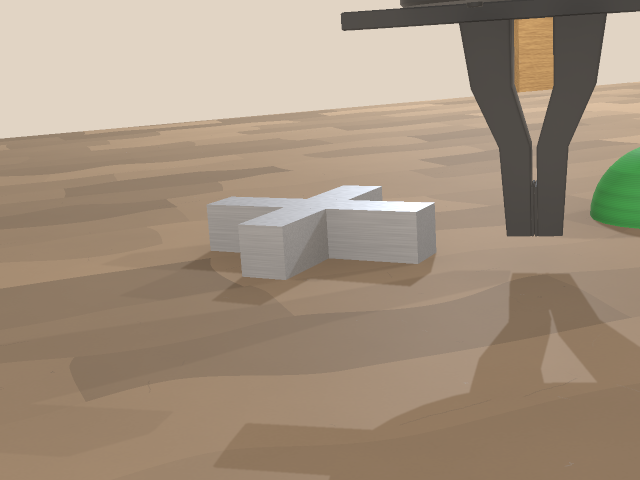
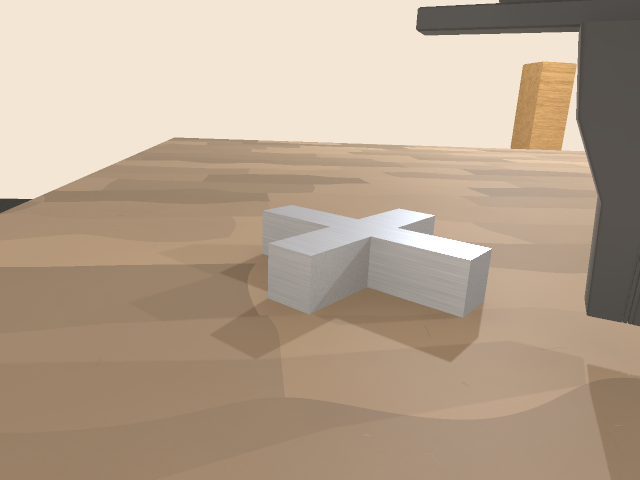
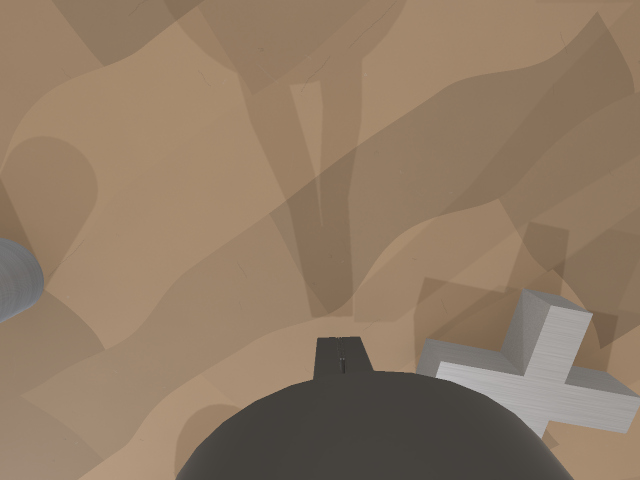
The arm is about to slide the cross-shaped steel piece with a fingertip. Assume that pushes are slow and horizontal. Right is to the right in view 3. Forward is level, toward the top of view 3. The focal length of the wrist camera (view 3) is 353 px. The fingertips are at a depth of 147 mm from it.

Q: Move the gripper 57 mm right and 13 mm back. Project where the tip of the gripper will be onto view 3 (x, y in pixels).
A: (472, 377)

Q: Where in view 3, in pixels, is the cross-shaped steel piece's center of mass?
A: (523, 384)

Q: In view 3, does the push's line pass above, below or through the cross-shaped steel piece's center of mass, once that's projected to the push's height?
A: Through it

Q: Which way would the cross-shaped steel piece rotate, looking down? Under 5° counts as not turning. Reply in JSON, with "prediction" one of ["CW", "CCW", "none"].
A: {"prediction": "none"}

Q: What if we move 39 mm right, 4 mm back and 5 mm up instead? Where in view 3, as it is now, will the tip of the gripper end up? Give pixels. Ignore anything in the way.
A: (434, 366)
